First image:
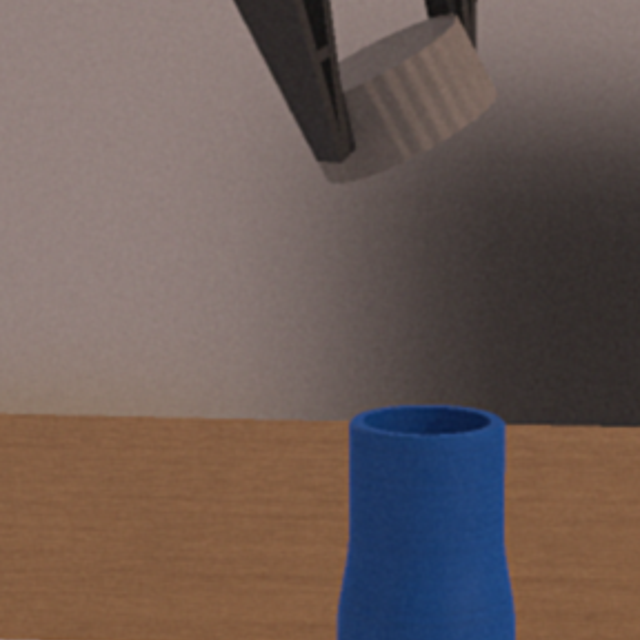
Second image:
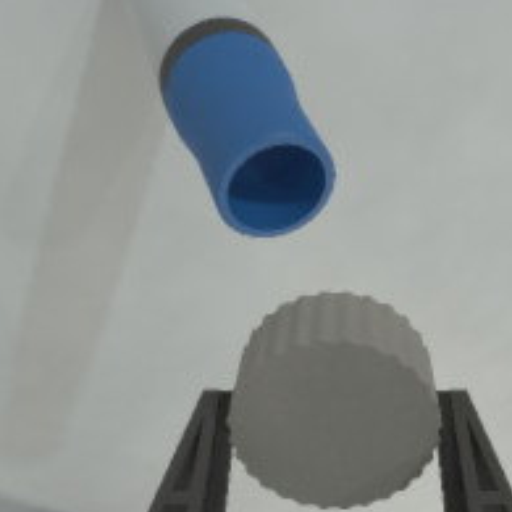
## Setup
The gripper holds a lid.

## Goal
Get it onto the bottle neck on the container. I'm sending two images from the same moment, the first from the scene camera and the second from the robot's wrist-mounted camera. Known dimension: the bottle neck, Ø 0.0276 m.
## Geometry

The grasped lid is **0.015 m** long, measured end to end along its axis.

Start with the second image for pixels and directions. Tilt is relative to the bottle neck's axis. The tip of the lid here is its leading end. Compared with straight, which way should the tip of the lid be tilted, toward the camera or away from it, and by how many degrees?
Toward the camera, 25°

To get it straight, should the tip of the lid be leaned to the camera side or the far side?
Lean it 25° to the camera side.

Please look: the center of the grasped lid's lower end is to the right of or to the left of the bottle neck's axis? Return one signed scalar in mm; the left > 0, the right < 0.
5.7

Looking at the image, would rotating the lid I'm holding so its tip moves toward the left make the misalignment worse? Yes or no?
No

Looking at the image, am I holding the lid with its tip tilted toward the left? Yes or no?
No

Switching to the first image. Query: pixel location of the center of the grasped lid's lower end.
[412, 136]

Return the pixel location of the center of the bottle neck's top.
[427, 420]

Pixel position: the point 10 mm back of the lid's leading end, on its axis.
[385, 85]

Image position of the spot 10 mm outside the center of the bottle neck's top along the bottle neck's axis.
[427, 364]

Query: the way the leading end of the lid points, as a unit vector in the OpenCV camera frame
[0.46, 0.86, 0.20]

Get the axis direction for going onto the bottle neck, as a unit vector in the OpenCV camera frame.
[0.00, 0.99, 0.12]

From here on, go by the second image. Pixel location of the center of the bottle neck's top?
[277, 189]

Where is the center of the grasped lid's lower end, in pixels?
[335, 375]

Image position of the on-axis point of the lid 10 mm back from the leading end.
[334, 411]

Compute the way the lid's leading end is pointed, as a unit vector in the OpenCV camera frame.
[0.02, -0.52, 0.86]

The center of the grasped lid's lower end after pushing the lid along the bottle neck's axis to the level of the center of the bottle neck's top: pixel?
[252, 197]

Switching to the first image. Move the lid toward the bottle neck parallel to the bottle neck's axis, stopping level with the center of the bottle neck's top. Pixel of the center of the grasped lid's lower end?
[410, 426]

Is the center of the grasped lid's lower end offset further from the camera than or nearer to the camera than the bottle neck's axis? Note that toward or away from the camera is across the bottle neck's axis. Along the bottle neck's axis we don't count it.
Nearer

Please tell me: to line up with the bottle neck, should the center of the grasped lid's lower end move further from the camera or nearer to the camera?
Further
